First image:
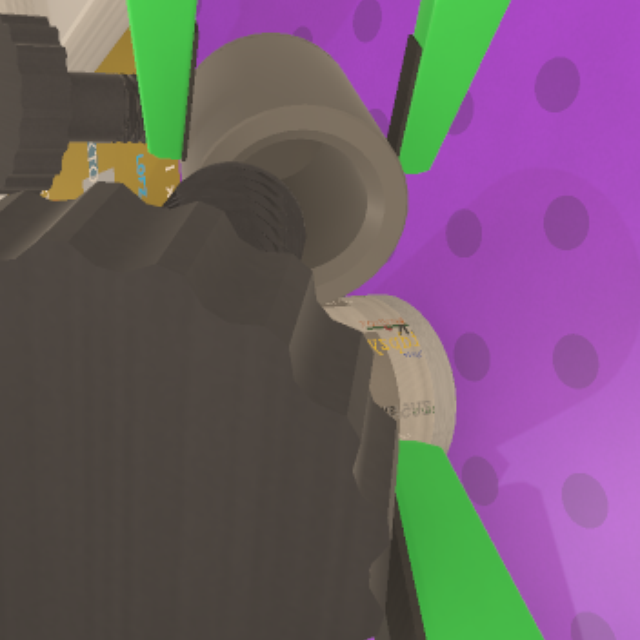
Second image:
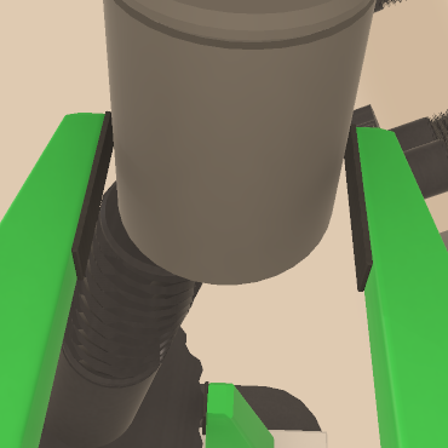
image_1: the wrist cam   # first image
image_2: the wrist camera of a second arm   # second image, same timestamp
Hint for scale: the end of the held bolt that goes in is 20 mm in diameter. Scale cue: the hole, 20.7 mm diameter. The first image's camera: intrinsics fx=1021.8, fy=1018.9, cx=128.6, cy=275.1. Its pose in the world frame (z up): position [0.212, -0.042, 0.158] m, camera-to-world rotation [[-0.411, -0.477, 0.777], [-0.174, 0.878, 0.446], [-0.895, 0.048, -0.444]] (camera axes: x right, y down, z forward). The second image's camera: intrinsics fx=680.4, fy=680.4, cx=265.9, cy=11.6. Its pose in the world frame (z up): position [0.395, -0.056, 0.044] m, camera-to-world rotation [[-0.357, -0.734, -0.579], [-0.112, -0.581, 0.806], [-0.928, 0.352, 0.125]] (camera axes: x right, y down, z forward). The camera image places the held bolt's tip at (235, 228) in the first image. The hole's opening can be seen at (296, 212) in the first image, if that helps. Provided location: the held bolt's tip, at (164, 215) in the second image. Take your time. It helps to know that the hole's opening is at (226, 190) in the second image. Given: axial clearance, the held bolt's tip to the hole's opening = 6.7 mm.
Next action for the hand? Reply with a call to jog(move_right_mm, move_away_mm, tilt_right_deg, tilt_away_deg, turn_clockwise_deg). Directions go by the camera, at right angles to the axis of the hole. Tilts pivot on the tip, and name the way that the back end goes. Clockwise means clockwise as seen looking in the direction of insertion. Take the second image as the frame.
jog(9.3, -0.7, 16, 1, 0)
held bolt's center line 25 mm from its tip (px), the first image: (194, 303)
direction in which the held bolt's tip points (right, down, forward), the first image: [0.28, -0.38, 0.88]
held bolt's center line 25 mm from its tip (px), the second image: (125, 308)
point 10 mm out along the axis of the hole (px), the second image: (224, 232)
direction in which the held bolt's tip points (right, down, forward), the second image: [0.34, -0.79, -0.51]
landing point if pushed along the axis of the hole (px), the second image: (163, 186)
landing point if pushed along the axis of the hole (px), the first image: (231, 209)
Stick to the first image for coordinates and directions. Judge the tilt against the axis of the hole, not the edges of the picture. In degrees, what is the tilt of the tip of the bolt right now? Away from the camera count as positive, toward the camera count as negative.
+8°
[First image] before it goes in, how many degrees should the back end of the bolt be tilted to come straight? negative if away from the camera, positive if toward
-8°
